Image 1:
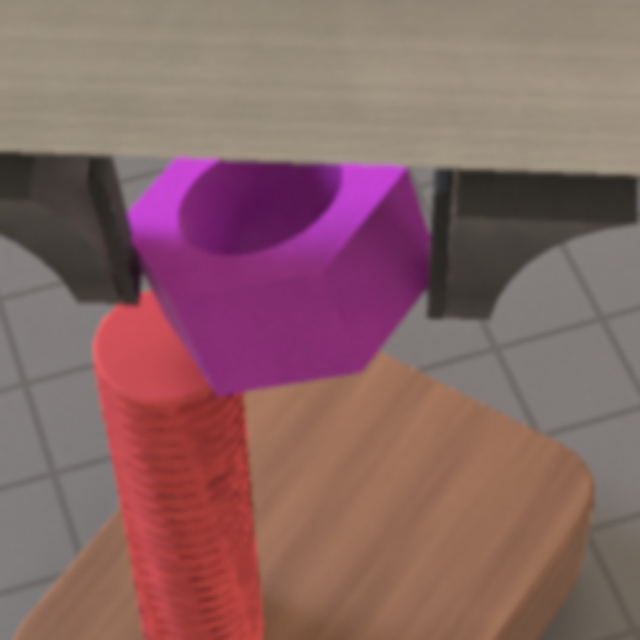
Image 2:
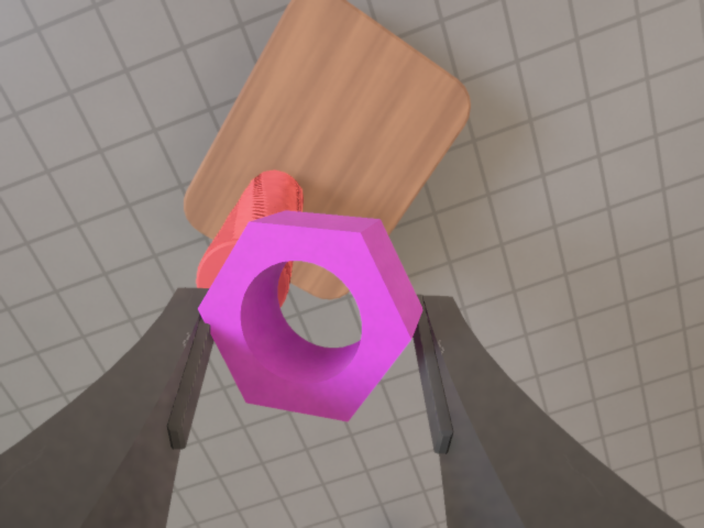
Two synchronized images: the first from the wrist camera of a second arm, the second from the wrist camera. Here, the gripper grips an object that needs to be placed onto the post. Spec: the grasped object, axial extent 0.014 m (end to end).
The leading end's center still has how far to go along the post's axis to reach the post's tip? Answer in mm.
7 mm

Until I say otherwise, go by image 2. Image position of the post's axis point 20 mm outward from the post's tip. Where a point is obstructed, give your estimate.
[220, 344]

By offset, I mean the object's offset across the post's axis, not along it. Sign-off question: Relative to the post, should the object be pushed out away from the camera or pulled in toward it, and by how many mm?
Out away from the camera, 4 mm

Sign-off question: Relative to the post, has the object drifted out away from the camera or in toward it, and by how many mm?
In toward the camera, 4 mm

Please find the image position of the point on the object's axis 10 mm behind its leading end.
[308, 315]

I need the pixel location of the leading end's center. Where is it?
[328, 296]

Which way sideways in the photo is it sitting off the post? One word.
right

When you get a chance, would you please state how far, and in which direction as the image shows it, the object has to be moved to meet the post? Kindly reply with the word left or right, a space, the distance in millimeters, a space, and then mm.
left 14 mm

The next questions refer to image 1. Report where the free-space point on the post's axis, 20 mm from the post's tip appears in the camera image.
[149, 213]

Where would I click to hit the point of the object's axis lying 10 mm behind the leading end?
[271, 223]

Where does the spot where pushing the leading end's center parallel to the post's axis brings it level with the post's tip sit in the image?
[303, 337]

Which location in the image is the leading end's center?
[301, 296]

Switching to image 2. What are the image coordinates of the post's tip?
[242, 284]

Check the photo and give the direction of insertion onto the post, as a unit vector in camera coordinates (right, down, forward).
[-0.03, -0.34, 0.94]

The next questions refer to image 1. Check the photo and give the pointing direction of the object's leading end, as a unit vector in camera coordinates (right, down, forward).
[0.31, 0.63, 0.71]

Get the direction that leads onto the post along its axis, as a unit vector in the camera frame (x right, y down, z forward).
[0.03, 0.54, 0.84]

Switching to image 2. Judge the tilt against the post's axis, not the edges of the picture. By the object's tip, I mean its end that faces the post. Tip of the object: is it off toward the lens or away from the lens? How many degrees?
Away from the lens, 5°

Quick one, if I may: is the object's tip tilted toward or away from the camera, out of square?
Away

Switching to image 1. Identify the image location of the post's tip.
[165, 342]

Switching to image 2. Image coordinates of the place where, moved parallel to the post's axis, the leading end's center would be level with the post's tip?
[328, 279]

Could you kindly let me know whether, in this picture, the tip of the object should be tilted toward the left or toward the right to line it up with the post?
The tip should be tilted toward the left.
